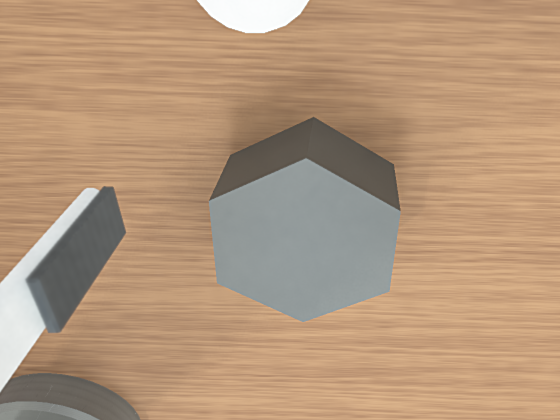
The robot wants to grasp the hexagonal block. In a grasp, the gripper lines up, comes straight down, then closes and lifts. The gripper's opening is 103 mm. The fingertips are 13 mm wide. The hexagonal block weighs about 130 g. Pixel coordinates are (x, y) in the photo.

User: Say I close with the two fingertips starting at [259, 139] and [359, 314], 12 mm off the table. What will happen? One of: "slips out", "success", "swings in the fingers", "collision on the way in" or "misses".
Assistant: success
